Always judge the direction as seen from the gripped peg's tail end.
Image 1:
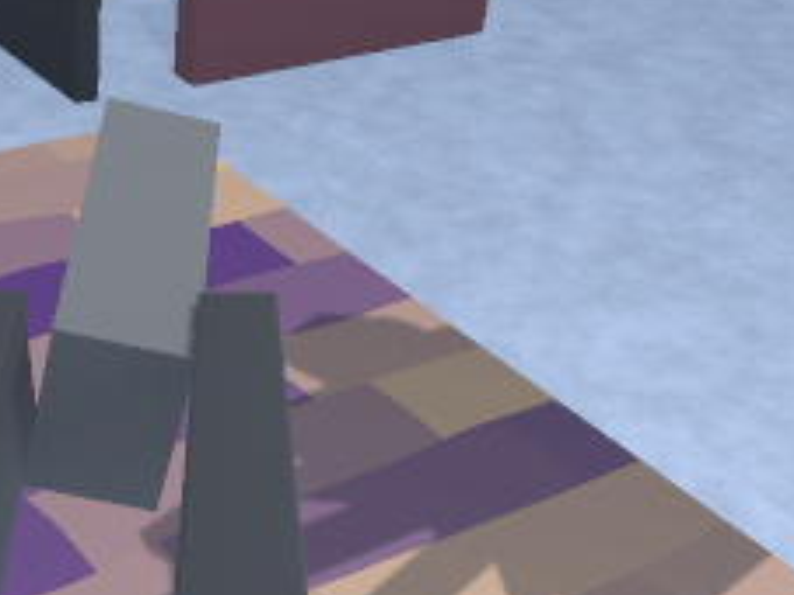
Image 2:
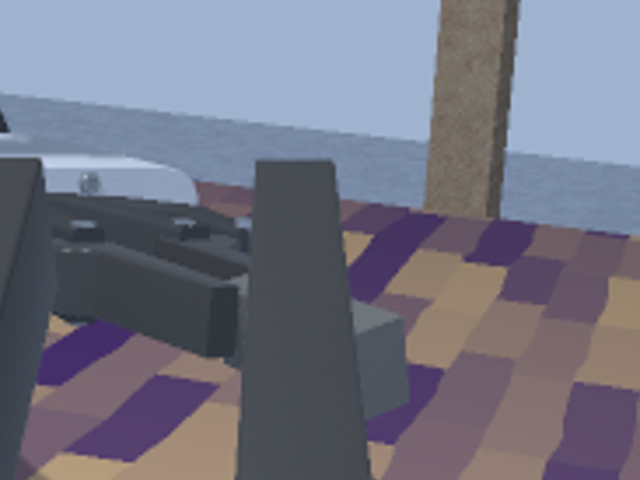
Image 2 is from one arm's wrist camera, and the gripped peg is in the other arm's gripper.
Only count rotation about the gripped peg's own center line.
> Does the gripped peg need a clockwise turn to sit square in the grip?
No
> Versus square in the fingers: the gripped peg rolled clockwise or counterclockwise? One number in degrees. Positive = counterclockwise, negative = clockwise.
-14.0
